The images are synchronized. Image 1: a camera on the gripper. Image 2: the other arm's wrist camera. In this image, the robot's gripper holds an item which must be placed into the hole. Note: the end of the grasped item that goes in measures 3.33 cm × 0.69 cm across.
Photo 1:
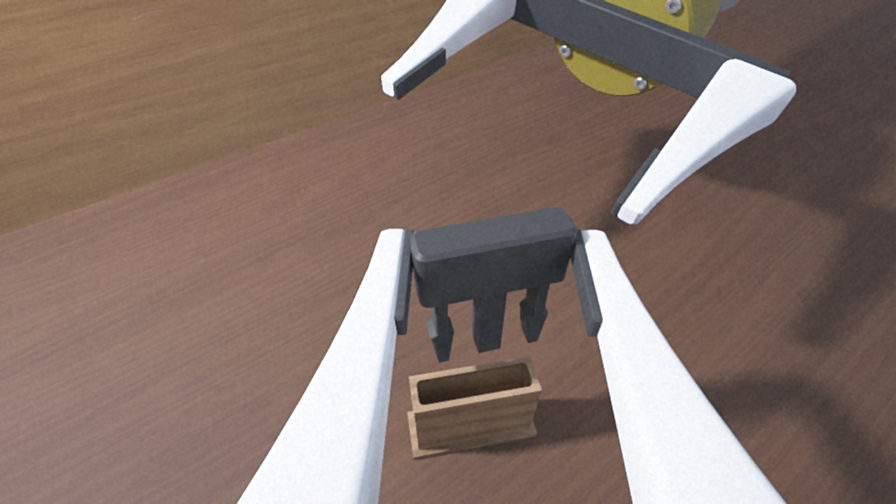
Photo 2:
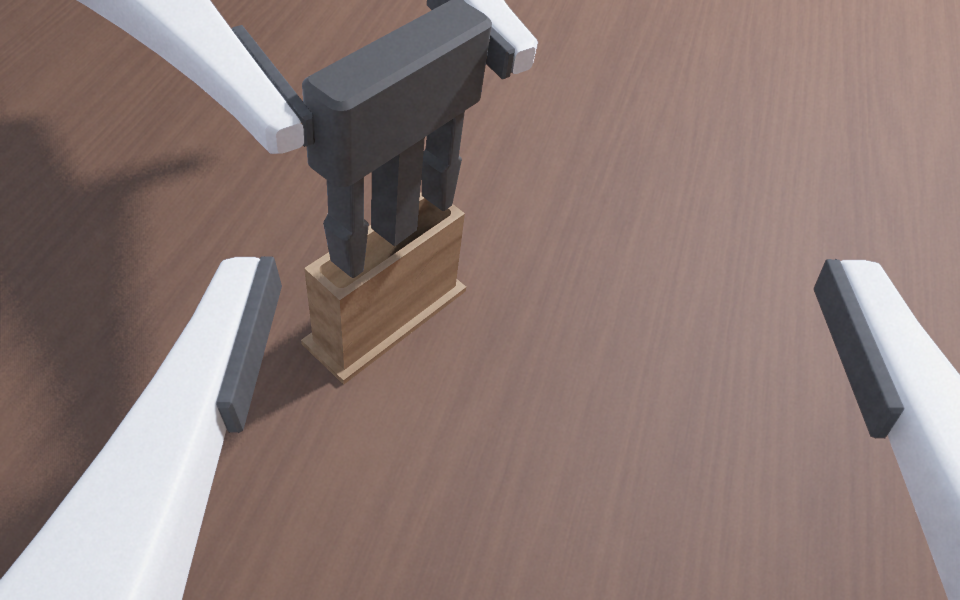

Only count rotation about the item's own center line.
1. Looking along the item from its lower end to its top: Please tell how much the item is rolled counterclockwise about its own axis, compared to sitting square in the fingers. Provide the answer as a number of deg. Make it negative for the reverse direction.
-15
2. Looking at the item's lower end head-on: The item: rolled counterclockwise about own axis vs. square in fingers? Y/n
No
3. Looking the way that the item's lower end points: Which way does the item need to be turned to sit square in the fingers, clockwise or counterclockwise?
Clockwise
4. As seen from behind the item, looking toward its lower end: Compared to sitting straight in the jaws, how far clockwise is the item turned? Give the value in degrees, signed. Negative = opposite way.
-15
